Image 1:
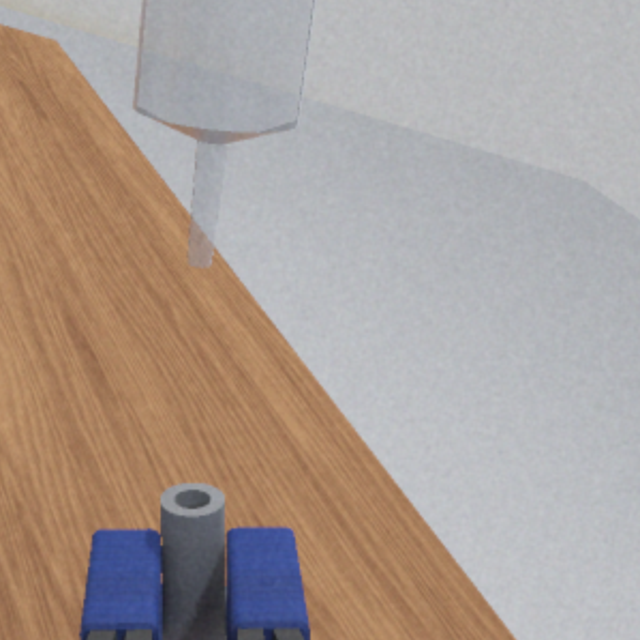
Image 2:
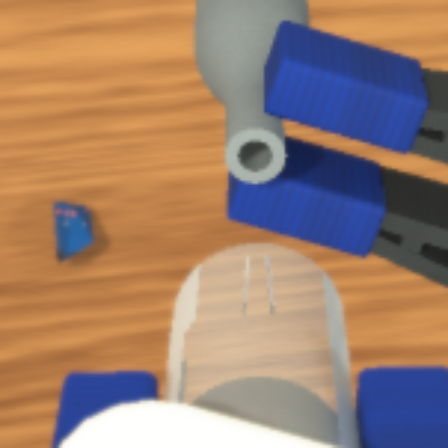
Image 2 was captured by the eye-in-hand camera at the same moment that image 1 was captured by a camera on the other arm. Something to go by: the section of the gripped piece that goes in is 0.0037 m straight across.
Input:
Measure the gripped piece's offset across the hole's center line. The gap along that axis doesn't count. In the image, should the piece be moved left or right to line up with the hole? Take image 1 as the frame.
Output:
Left
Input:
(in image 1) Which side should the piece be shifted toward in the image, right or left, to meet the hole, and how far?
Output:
Left, 1.2 mm
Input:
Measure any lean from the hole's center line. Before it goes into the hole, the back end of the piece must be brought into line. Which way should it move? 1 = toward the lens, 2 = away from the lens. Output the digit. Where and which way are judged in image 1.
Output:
1
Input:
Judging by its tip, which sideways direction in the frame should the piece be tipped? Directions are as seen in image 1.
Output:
Right
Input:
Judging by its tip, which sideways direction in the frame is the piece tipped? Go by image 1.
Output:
Left
